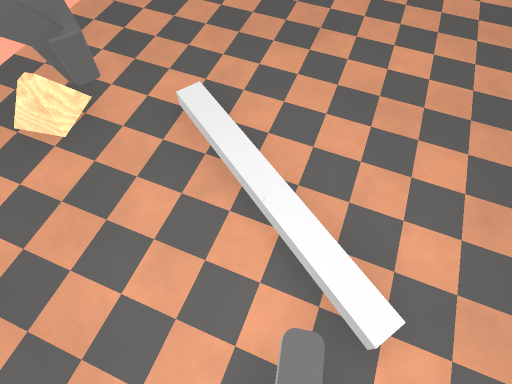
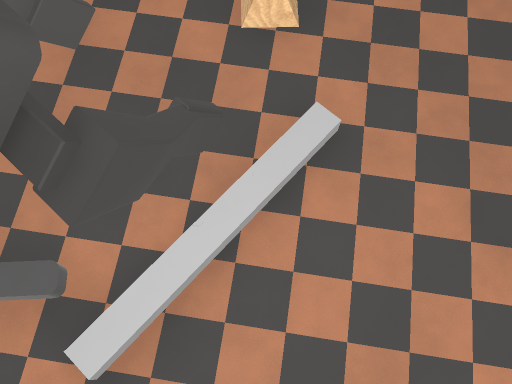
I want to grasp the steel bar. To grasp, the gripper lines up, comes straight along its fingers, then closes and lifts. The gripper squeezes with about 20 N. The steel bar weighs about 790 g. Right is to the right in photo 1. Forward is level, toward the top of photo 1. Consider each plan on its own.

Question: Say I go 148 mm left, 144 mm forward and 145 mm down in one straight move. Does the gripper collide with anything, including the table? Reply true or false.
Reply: true

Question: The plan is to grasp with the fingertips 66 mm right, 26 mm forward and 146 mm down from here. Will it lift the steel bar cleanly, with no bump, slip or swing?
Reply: No

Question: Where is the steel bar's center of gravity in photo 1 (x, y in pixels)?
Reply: (266, 188)

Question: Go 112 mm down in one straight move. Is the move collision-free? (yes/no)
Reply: yes

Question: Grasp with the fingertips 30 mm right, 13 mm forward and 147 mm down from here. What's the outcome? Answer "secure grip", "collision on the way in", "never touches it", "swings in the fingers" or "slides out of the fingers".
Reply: secure grip

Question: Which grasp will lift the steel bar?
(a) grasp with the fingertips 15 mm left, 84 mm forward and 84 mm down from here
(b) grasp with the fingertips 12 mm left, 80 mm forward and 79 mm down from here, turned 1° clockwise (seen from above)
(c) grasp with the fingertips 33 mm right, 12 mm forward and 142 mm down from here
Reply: (c)

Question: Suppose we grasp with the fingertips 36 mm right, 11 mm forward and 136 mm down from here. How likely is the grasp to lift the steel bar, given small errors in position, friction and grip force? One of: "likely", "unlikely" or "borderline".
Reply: borderline

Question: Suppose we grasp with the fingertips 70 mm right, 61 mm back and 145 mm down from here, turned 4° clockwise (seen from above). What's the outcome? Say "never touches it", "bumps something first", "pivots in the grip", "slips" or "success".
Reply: bumps something first
